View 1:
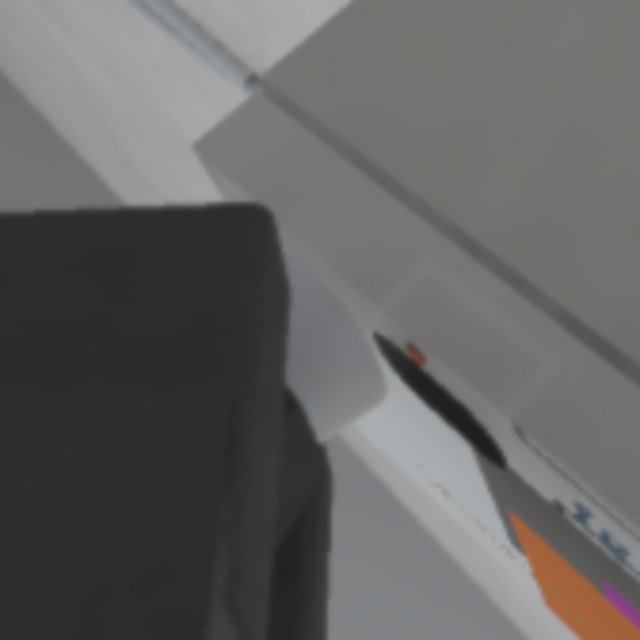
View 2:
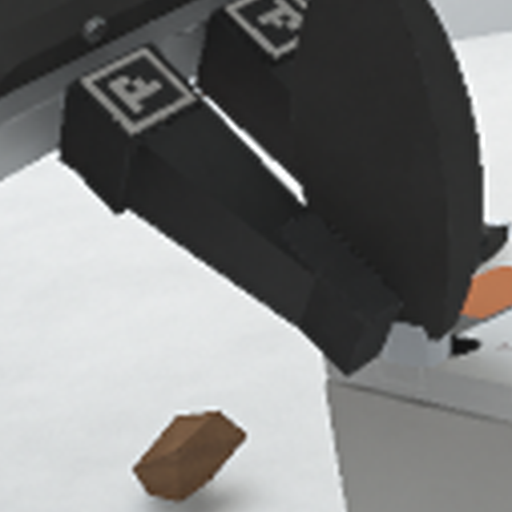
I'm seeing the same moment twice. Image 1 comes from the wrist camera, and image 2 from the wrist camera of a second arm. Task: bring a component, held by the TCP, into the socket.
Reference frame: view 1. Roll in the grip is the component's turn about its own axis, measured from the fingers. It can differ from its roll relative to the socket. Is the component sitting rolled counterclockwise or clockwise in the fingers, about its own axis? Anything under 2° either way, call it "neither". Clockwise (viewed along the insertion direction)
Counterclockwise
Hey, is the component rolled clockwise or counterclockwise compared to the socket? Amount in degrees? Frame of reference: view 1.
12° counterclockwise
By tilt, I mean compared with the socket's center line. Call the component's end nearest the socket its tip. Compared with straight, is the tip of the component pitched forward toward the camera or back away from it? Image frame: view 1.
The tip is pitched back away from the camera.
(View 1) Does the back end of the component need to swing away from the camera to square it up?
Yes
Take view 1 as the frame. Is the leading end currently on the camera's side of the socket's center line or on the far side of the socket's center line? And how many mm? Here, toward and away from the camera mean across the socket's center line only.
8.4 mm to the camera's side
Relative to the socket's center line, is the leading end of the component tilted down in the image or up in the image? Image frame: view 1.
Down
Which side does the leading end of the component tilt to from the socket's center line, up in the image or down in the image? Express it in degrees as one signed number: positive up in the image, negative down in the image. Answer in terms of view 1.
-11
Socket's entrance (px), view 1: x=438, y=400
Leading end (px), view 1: x=335, y=322
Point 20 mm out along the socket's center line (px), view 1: x=236, y=592
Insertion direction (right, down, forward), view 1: [0.72, -0.66, 0.22]
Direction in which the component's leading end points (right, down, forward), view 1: [0.83, -0.51, 0.25]
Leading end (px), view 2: x=415, y=353
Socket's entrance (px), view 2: x=447, y=345
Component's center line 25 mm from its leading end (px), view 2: x=397, y=230
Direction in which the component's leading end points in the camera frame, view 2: [0.07, 0.86, 0.50]
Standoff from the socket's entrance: 3.1 mm
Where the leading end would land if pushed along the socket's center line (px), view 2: x=417, y=369
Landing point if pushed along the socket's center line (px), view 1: x=368, y=291
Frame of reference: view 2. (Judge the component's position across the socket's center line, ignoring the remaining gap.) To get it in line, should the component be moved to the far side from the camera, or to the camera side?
To the far side from the camera, 10.7 mm.
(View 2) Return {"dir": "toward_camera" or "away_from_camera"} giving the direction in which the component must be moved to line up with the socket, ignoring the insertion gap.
{"dir": "away_from_camera"}
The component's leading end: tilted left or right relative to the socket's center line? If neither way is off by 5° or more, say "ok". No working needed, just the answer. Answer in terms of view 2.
ok
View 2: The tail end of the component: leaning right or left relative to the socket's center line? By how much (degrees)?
0°
